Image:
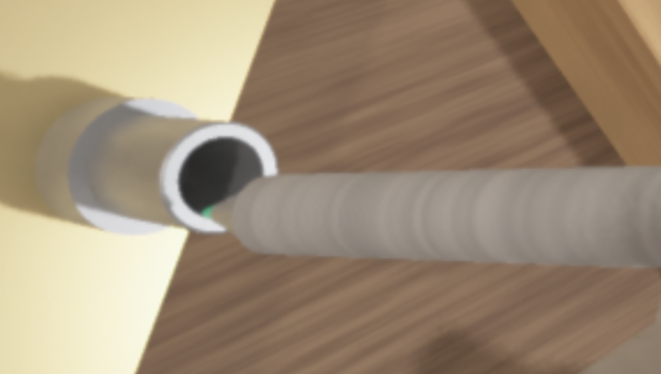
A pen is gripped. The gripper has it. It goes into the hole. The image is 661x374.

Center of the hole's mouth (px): (221, 177)
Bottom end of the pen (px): (206, 213)
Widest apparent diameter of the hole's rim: 90 px
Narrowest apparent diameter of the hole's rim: 80 px
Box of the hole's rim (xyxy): [177, 136, 264, 219]
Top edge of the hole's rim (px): (233, 136)
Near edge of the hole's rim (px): (179, 170)
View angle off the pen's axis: 27°
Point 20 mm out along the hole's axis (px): (306, 189)
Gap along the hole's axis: 3.6 mm
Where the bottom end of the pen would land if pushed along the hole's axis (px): (192, 211)
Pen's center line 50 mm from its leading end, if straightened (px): (458, 259)
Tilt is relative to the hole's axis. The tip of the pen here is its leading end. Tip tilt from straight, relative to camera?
4° toward the camera.
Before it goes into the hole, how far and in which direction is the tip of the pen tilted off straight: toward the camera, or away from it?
4° toward the camera
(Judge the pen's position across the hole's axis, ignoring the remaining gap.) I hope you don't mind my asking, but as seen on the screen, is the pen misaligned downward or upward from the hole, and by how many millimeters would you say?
Downward, 4.0 mm
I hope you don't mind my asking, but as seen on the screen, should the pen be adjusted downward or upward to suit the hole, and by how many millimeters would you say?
Upward, 4.0 mm
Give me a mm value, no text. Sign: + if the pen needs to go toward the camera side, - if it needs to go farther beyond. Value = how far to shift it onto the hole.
-2.0
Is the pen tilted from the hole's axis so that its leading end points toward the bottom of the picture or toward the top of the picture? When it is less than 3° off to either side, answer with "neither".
Down
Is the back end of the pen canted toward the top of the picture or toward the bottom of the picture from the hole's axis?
Up
